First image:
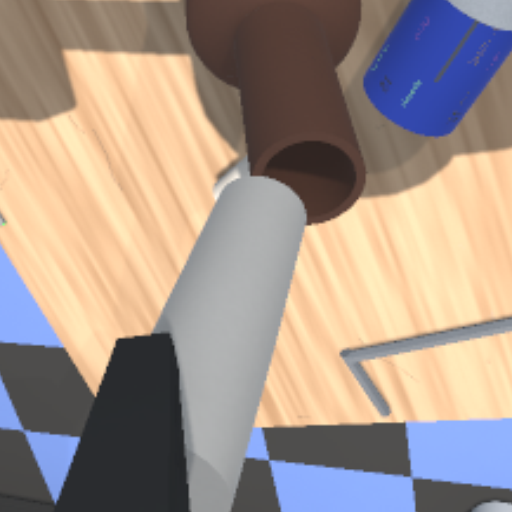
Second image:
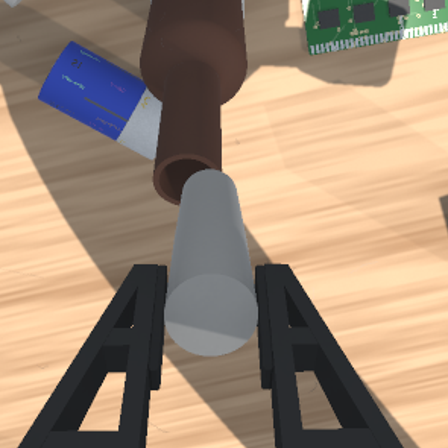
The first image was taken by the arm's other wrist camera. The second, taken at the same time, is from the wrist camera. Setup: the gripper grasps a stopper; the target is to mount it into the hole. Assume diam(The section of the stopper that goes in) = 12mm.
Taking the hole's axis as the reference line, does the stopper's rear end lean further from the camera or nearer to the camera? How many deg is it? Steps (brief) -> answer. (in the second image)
Tip at (209, 195)
30 mm back along its center line: (210, 280)
If it were straight, that would be at (208, 328)
The difference has a component of 39.8 px nearer to the camera
At about 4.32 px/mm, that's 39.8 / 4.32 = 9.2 mm
Its rear end leans asin(9.2 / 30) = 18° that way, so its tip points further from the camera
=> Nearer, 18 deg

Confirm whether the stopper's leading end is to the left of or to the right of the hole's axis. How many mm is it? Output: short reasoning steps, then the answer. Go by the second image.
Tip at (209, 195), hole at (187, 181)
Gap along the axis ≈ 11.6 mm
Pushed straight in, it lands at (210, 157)
Its miss has a component of 21.7 px to the right
Scale that way ≈ 4.67 px/mm
Offset = 21.7 / 4.67 = 4.6 mm
=> Right, 4.6 mm

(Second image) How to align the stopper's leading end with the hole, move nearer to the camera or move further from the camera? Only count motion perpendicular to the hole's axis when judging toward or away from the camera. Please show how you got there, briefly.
The second image: tip at (209, 195), hole at (187, 181)
The first image: tip at (261, 212), hole at (308, 180)
Let g be the gap along the axis, d the offset away from the second image's camera, and s the offset to the right in the second image
s ≈ 4.6 mm
In the second image it looks 2.5 mm out along the axis: 0.66 g + 0.75 d - 0.02 s = 2.5
In the first image it looks -6.2 mm across the axis (right is positive): 0.99 d + 0.11 s = -6.2
Solving: g = 11.6 mm, d = -6.8 mm
=> Further
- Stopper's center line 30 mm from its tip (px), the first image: (188, 409)
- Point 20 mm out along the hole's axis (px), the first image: (330, 282)
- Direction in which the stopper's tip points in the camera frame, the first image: [0.29, -0.55, 0.78]
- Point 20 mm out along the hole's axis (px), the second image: (183, 251)
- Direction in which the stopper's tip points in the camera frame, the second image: [-0.03, -0.26, 0.97]
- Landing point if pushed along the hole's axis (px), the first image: (254, 157)
